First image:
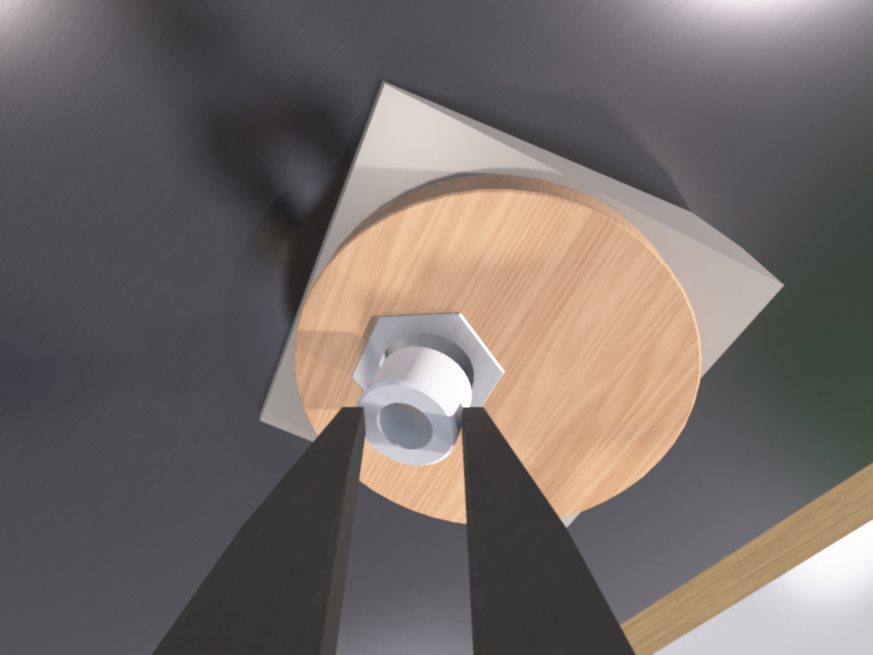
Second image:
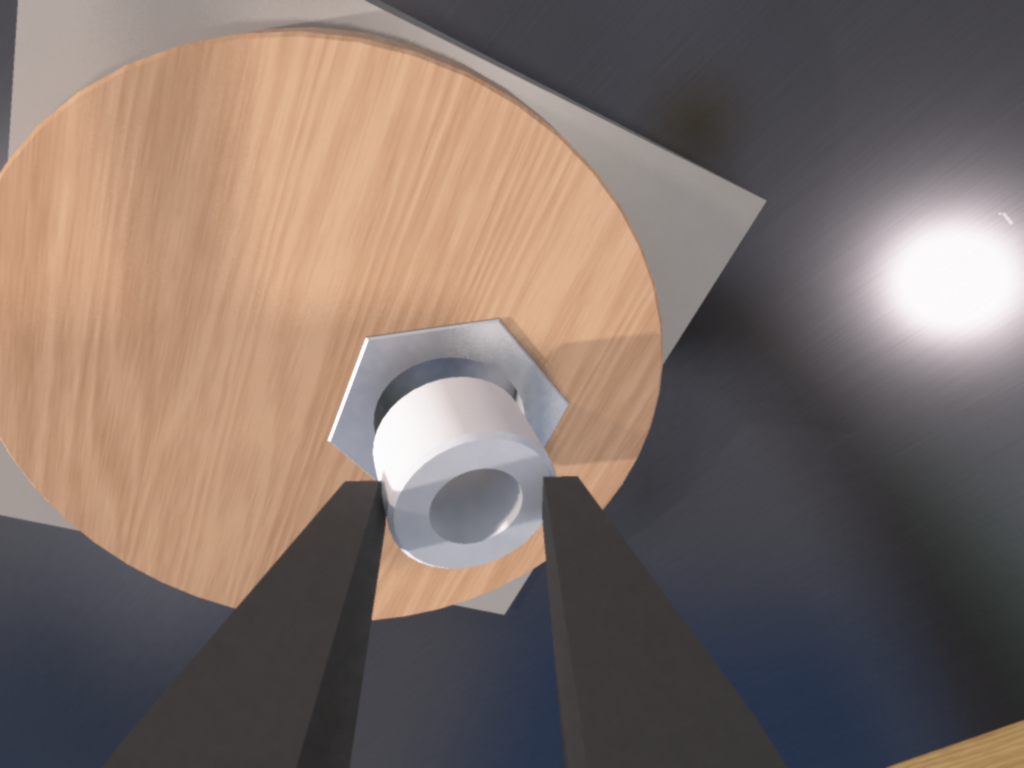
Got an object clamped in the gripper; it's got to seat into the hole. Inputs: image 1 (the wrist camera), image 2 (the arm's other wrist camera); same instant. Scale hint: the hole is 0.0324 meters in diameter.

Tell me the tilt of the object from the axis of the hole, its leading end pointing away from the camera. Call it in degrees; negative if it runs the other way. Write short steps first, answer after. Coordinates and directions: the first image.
Leading end at [423, 388]
10 mm back along its center line: [414, 406]
If it were straight, that would be at [420, 407]
The difference has a component of 0.8 px away from the camera
At about 2.55 px/mm, that's 0.8 / 2.55 = 0.3 mm
Its back end leans asin(0.3 / 10) = 2° that way, so its leading end points toward the camera
Answer: -2

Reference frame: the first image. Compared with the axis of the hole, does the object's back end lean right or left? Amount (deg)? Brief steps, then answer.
Leading end at [423, 388]
10 mm back along its center line: [414, 406]
If it were straight, that would be at [420, 407]
The difference has a component of 5.8 px left
At about 3.22 px/mm, that's 5.8 / 3.22 = 1.8 mm
Its back end leans asin(1.8 / 10) = 10° that way, so its leading end points right
Answer: Left, 10°
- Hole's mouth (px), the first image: [426, 374]
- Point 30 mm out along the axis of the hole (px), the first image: [415, 433]
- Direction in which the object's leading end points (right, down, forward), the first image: [0.27, -0.48, 0.83]
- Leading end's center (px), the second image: [451, 444]
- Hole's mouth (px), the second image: [450, 423]
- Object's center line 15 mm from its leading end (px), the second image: [470, 490]
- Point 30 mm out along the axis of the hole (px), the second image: [457, 521]
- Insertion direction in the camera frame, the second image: [-0.12, -0.52, 0.84]
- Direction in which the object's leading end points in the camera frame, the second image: [-0.30, -0.50, 0.81]
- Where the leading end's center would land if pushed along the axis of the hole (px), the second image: [450, 422]
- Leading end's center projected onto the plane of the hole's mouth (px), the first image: [426, 375]
